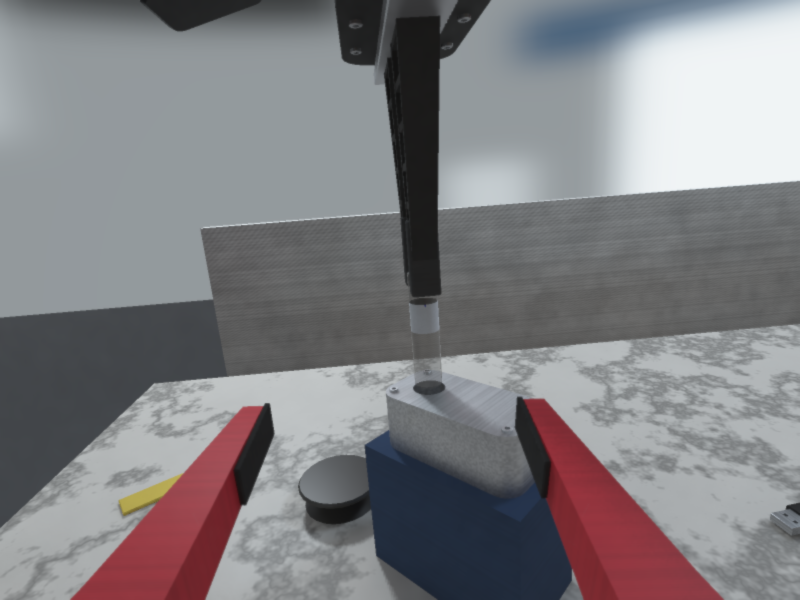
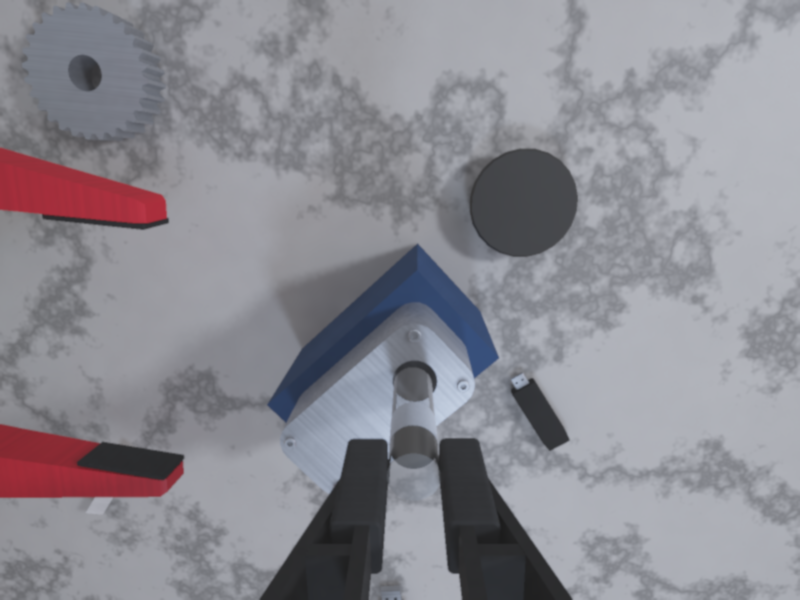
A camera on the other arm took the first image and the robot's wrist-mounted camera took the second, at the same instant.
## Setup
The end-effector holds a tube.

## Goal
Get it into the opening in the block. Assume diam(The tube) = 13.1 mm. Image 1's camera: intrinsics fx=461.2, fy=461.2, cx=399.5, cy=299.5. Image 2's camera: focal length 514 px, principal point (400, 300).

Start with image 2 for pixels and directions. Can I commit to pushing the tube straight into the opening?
Yes. It's lined up and straight, so push it straight in.
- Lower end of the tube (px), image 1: (428, 383)
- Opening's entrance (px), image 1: (429, 387)
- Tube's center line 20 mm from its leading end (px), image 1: (426, 343)
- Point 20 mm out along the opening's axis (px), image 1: (426, 348)
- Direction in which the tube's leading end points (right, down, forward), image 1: [0.07, 0.97, 0.24]
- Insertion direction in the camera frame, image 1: [0.07, 0.96, 0.26]
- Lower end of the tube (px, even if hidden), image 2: (412, 383)
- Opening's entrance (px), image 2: (414, 381)
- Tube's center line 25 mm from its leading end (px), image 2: (413, 419)
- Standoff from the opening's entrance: 2 mm
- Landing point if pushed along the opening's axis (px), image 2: (412, 380)
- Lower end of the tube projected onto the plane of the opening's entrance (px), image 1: (429, 388)

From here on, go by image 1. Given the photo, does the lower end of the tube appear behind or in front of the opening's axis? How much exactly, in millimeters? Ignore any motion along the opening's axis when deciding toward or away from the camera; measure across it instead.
1 mm in front

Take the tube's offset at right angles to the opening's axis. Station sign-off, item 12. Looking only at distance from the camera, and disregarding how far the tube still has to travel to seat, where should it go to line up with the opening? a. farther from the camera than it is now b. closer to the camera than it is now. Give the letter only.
a
